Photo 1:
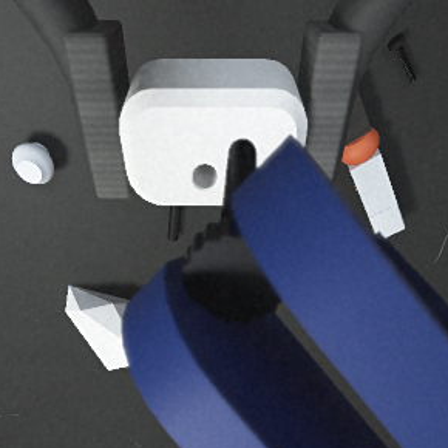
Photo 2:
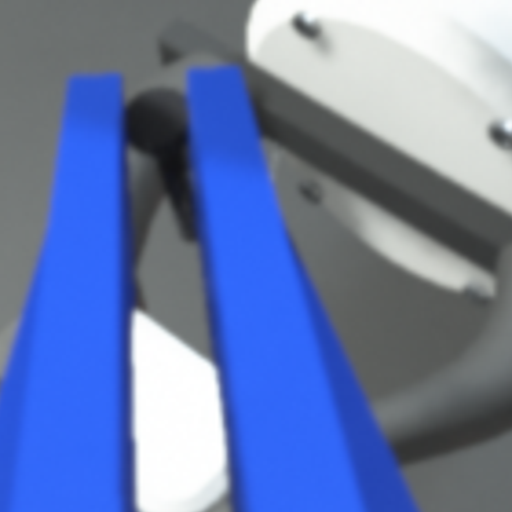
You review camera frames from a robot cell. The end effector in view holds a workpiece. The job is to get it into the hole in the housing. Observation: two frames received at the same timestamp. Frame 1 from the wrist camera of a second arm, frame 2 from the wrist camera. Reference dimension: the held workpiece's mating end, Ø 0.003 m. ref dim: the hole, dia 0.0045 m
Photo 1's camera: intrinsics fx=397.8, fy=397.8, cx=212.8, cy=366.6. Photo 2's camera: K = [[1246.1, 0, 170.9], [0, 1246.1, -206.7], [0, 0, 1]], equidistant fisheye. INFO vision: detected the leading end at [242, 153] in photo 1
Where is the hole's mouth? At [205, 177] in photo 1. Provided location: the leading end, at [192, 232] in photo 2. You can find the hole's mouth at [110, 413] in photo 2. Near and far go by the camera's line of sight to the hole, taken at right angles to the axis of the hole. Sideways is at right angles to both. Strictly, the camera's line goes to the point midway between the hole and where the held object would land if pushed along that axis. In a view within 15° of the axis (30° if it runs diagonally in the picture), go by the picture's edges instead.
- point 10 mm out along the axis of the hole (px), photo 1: [204, 208]
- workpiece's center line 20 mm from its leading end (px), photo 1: [236, 271]
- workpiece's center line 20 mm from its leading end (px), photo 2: [159, 123]
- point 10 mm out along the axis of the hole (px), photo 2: [93, 387]
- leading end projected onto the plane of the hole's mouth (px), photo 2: [228, 333]
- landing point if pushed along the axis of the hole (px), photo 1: [233, 57]

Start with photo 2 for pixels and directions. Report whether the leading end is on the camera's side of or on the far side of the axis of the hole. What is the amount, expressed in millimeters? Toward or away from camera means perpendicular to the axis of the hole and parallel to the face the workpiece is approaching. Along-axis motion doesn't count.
far side, 3 mm

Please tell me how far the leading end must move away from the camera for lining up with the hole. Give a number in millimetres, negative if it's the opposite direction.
-3

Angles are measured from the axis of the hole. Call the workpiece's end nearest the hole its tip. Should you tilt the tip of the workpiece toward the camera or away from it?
away

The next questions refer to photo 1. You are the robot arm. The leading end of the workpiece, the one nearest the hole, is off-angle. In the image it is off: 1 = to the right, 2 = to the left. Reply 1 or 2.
1
